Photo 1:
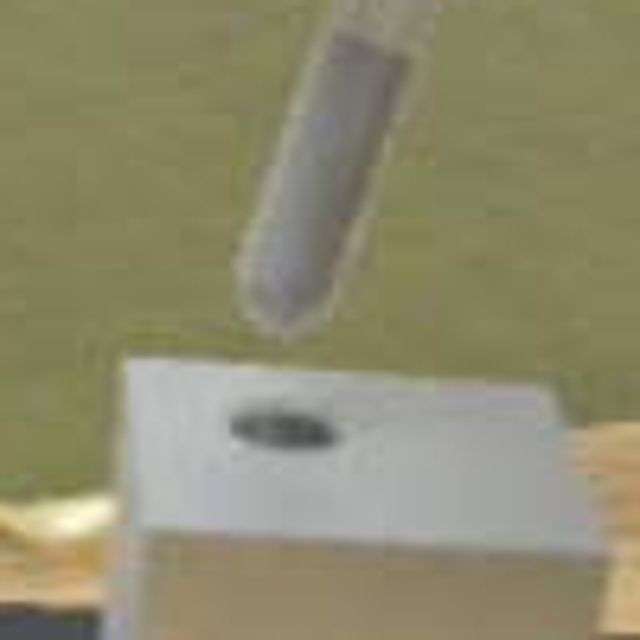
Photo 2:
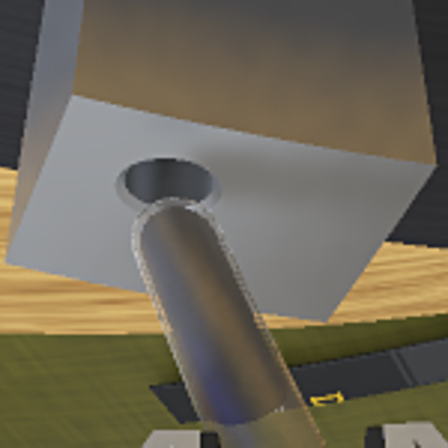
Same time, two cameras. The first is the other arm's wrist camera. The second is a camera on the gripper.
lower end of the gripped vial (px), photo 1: [270, 330]
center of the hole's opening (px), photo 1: [285, 424]
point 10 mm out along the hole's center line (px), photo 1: [297, 309]
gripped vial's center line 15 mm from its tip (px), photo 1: [333, 154]
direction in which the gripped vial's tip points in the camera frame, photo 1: [-0.37, 0.88, 0.29]
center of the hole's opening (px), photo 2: [168, 189]
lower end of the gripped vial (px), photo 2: [164, 210]
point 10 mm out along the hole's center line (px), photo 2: [165, 268]
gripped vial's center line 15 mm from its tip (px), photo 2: [213, 324]
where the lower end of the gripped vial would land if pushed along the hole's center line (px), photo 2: [166, 161]
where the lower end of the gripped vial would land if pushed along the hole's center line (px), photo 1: [263, 400]

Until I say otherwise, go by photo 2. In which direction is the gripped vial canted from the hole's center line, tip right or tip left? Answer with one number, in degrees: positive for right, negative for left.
-18

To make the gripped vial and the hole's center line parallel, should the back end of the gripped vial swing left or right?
left

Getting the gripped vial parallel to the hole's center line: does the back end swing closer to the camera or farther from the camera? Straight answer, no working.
farther

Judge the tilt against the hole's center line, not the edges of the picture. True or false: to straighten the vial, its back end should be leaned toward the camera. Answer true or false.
false

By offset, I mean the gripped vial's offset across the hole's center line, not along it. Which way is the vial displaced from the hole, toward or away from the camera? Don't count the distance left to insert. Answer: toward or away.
toward

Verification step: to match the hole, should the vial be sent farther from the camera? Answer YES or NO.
YES
